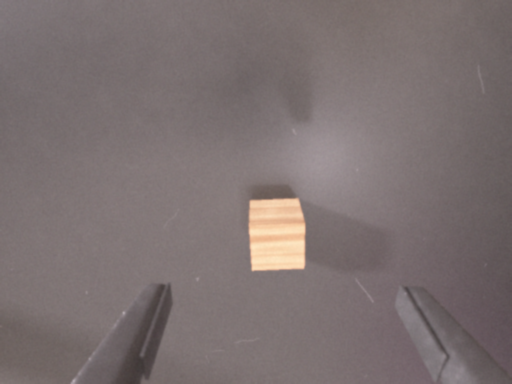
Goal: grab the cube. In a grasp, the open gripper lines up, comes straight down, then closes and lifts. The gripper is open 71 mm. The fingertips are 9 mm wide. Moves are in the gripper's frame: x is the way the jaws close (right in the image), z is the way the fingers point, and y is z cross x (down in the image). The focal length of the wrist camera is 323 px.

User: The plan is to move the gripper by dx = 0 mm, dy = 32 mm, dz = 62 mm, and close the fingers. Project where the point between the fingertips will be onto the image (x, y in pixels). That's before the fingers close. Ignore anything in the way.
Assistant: (271, 258)

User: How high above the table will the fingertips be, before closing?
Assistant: 39 mm

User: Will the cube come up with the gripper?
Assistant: No
